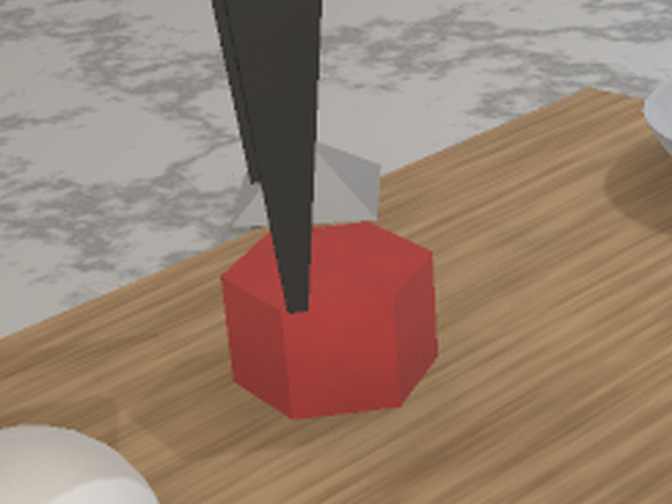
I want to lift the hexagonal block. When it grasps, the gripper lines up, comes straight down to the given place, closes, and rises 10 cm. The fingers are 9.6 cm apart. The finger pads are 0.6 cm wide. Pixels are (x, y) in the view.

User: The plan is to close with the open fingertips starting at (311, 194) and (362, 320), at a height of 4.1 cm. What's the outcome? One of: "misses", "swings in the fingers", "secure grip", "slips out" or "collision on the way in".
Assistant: misses
